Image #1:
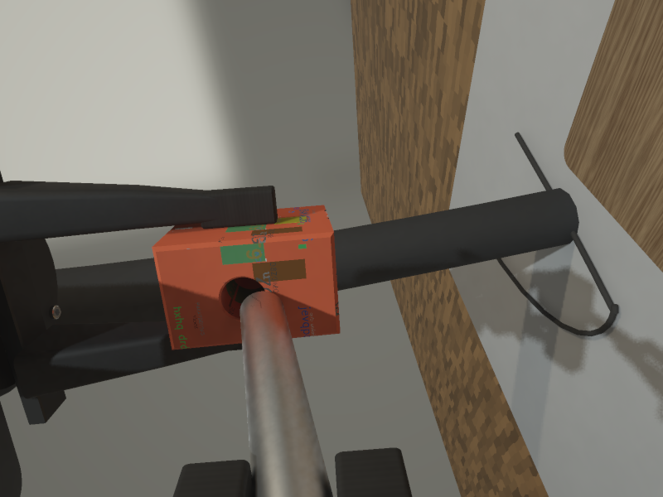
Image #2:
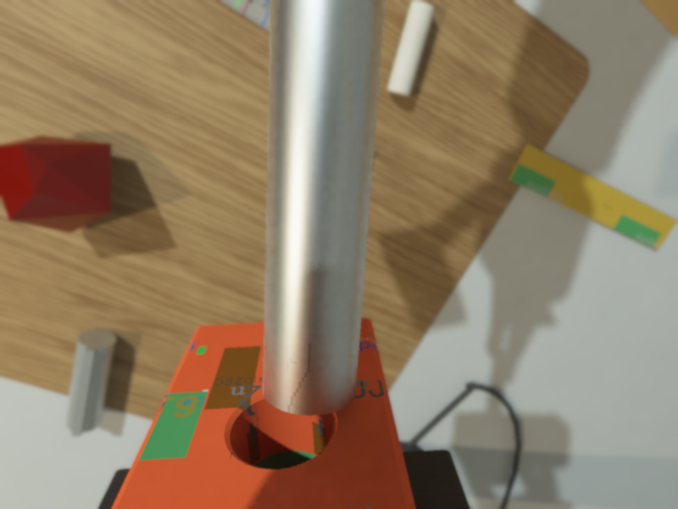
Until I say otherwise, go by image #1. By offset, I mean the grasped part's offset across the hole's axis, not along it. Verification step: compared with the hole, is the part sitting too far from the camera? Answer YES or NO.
YES

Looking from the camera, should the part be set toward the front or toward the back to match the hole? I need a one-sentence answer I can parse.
It should be set toward the front.

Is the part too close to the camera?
No.

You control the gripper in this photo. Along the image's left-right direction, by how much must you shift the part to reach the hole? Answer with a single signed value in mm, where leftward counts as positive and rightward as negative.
+5 mm

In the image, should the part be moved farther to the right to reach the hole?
No

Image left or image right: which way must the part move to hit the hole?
Image left

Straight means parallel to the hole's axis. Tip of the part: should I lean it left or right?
Right.

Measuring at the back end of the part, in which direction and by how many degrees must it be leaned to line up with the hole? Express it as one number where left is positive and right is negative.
+9°

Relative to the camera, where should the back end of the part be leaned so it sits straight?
Toward the camera

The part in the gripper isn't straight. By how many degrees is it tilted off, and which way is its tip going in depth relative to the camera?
3°, tip toward the camera
